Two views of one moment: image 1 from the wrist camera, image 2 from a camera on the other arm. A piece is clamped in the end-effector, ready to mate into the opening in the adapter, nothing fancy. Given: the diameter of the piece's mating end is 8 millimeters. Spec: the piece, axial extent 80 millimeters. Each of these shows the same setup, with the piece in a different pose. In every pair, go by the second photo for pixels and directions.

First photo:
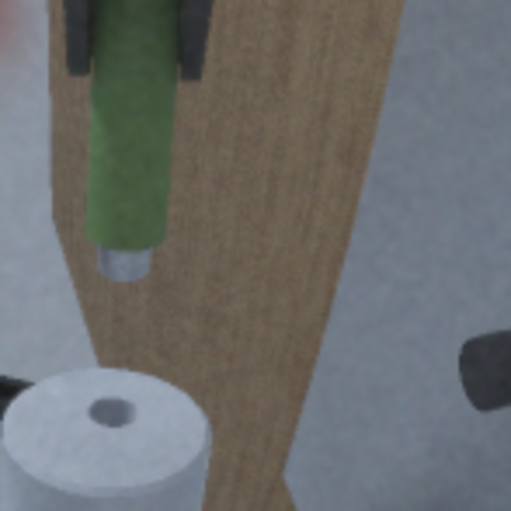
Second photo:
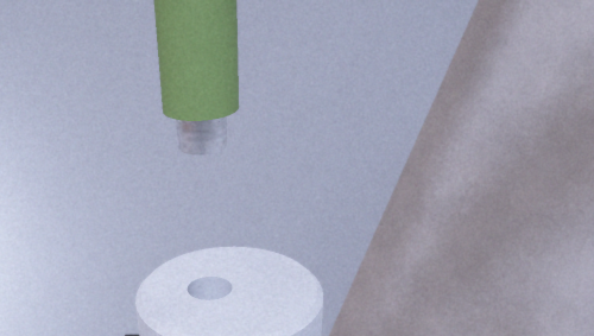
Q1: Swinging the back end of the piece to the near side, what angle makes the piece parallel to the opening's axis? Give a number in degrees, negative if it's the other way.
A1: 0

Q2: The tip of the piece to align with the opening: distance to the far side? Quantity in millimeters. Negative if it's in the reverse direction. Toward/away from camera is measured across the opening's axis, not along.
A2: 0

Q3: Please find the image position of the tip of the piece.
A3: (202, 146)

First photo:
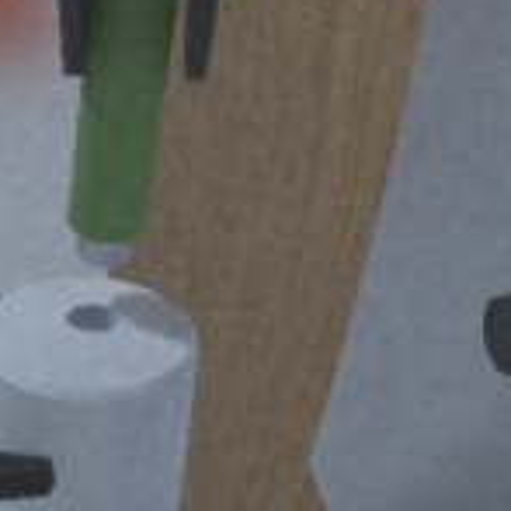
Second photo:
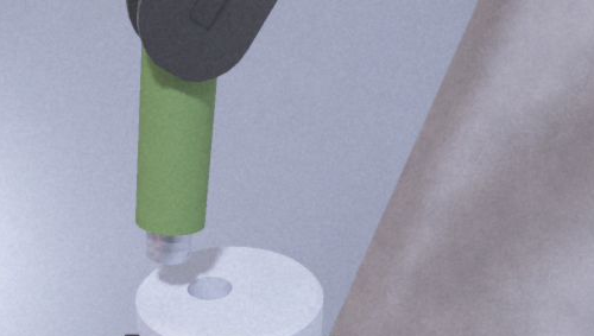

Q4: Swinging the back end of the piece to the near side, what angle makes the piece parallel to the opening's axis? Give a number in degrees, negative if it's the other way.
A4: +5

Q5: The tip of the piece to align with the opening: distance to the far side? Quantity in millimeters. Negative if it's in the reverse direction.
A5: 0

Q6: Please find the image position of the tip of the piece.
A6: (168, 255)

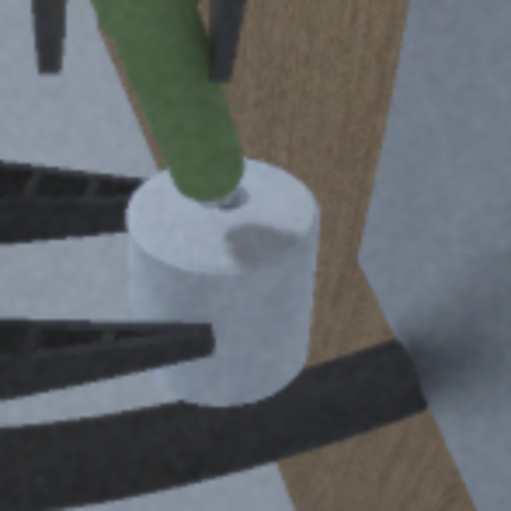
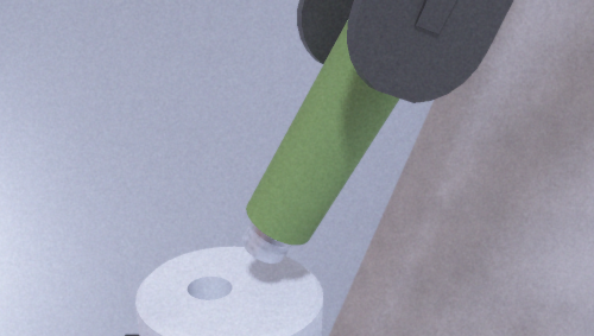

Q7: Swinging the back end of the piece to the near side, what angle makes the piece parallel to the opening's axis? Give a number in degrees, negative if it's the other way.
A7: -8

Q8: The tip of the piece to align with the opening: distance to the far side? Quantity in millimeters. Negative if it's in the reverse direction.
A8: +1

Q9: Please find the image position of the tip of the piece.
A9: (262, 248)

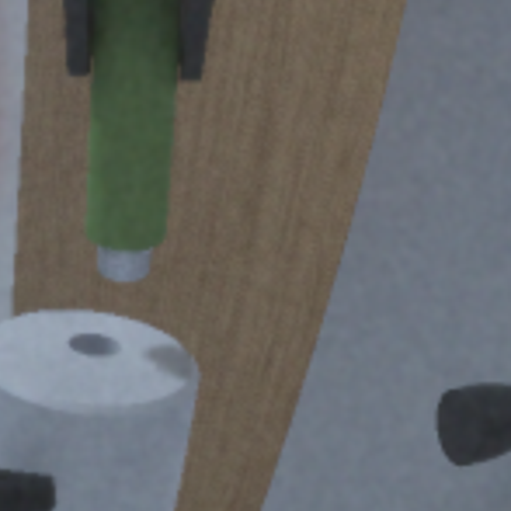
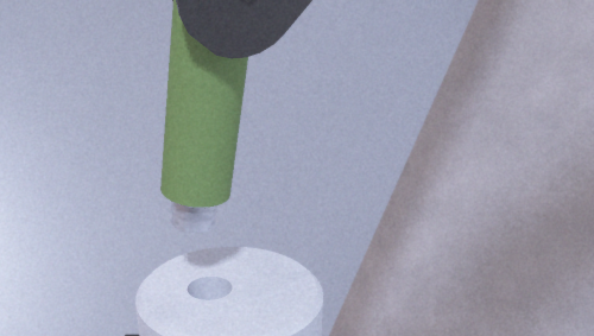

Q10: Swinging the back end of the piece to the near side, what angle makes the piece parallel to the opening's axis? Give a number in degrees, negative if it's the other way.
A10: -3

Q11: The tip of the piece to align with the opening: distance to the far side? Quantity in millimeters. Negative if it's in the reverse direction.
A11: -3

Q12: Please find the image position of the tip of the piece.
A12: (192, 222)

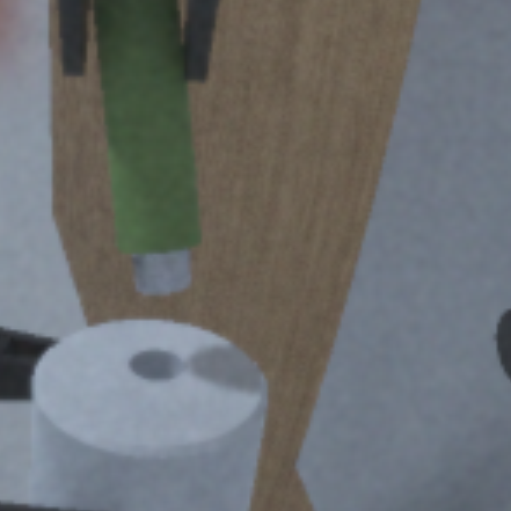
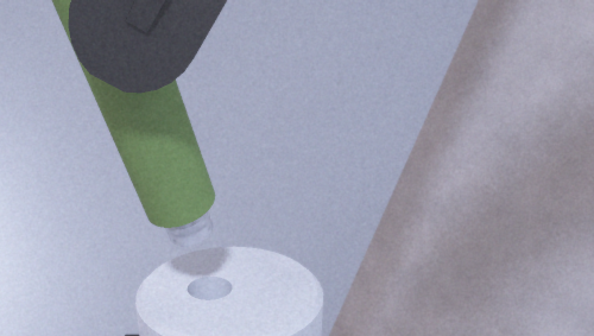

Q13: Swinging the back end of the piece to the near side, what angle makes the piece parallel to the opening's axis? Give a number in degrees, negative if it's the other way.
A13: -11

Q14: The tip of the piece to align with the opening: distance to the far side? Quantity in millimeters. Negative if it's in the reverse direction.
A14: 0

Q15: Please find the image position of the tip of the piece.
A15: (191, 232)

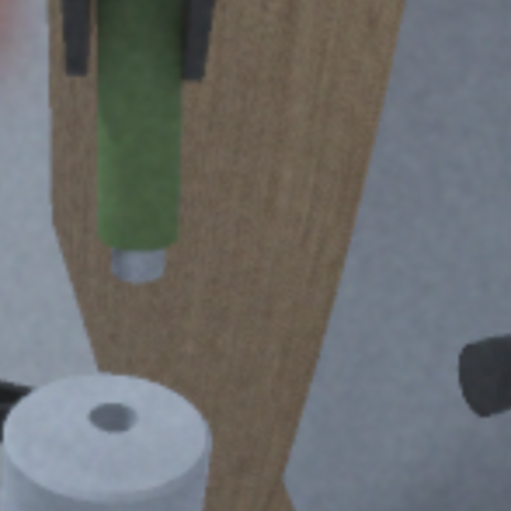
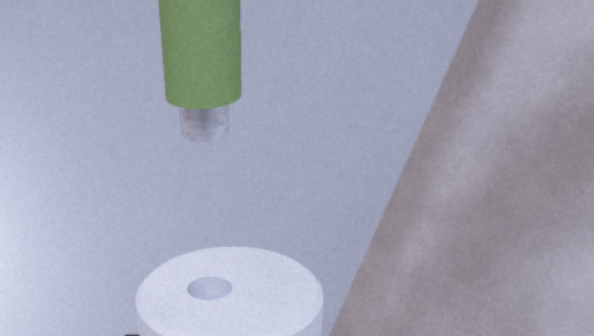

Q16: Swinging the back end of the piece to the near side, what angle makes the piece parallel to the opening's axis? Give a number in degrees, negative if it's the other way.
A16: -3

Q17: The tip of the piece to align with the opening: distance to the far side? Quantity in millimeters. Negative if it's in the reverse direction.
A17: -2

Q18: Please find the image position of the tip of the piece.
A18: (205, 133)
